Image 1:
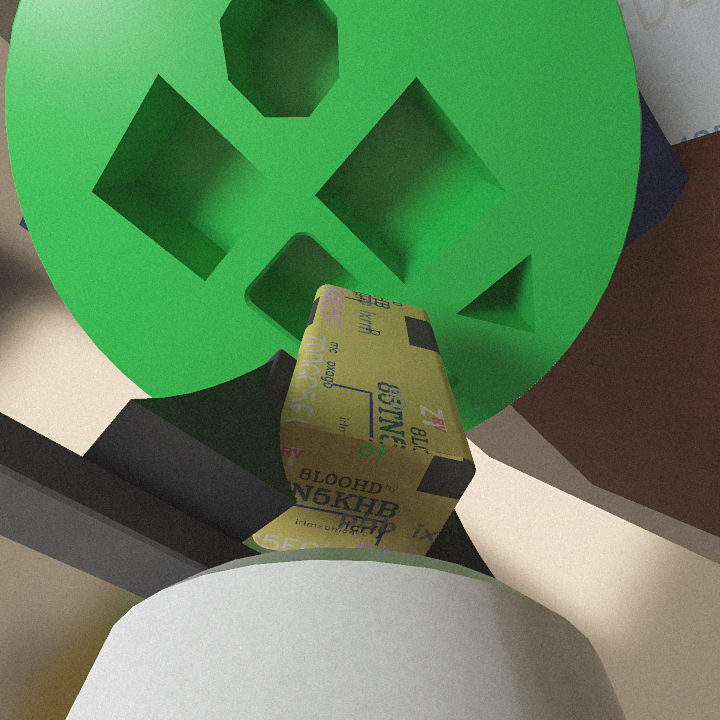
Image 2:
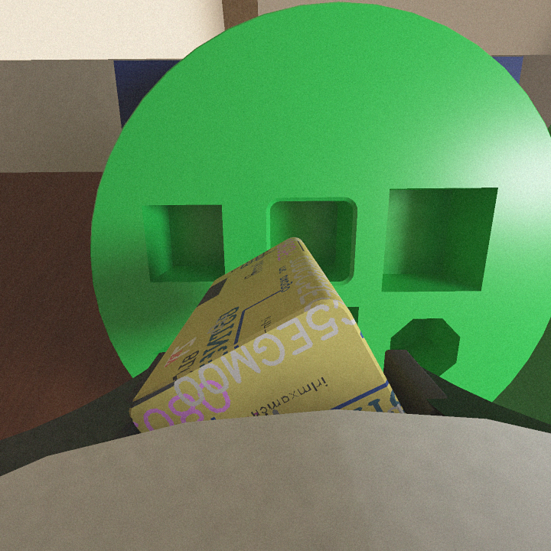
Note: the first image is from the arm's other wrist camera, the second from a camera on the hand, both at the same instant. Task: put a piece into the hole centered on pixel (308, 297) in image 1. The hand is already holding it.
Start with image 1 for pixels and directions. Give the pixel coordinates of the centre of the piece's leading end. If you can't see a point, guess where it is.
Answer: (360, 345)
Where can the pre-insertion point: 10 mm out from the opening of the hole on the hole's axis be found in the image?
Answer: (305, 305)
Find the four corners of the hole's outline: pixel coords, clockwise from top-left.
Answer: (302, 230), (374, 297), (313, 354), (243, 298)
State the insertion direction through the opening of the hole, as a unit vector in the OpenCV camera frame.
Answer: [0.03, -0.51, 0.86]
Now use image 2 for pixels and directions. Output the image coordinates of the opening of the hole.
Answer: (311, 243)
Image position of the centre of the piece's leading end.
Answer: (277, 301)
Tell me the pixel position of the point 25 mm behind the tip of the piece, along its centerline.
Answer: (279, 325)
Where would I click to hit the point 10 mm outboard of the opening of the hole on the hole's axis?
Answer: (313, 246)
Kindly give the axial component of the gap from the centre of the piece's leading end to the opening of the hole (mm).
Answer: 46.7
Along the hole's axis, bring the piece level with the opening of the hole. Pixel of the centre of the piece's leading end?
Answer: (276, 274)
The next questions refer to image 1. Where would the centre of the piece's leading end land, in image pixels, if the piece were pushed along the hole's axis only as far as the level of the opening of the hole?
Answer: (362, 300)
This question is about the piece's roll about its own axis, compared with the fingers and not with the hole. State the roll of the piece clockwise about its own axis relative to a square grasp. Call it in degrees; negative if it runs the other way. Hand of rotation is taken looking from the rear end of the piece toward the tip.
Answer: -29
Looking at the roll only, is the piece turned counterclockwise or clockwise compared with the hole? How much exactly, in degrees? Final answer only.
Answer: 29° counterclockwise
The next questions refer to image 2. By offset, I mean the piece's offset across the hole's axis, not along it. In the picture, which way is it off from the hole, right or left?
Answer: left
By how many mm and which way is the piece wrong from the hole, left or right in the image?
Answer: 20.3 mm left
